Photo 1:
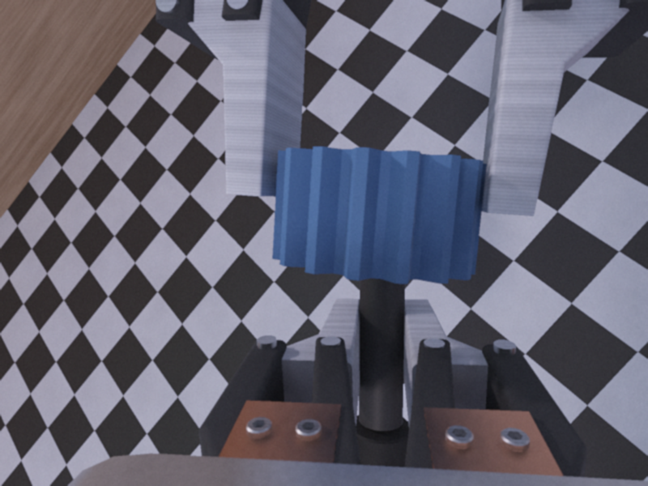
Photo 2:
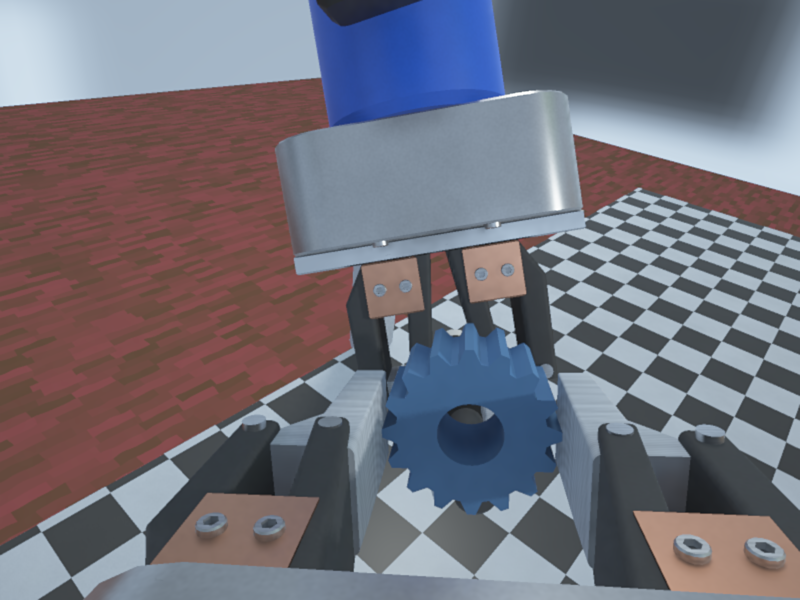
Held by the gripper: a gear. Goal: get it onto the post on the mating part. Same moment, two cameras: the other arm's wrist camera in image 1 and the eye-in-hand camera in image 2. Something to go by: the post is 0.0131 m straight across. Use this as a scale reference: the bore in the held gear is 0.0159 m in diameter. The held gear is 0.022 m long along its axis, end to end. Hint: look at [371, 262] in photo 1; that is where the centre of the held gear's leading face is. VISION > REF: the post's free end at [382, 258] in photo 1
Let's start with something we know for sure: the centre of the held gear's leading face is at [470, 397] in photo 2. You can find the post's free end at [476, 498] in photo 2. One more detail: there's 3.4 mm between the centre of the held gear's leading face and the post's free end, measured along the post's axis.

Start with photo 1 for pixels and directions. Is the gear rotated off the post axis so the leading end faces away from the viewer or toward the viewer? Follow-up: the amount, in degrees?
Away, 0.6°
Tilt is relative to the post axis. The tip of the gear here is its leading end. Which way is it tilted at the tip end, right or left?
left
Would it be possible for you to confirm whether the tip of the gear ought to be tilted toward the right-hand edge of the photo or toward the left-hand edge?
It ought to be tilted toward the right-hand edge.
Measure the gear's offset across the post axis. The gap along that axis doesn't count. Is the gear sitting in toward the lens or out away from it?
in
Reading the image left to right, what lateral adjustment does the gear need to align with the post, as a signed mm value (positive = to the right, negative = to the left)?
+2.7 mm
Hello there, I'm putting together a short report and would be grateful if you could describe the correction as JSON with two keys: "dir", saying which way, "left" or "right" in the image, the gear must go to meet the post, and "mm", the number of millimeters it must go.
{"dir": "right", "mm": 2.7}
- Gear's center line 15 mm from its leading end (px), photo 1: [376, 192]
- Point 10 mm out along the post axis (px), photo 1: [383, 224]
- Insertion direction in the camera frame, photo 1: [0.00, 1.00, 0.10]
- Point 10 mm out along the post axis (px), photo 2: [479, 519]
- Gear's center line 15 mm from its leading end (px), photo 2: [470, 421]
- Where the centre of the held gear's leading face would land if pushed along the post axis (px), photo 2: [469, 392]
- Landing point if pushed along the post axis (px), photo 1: [371, 278]
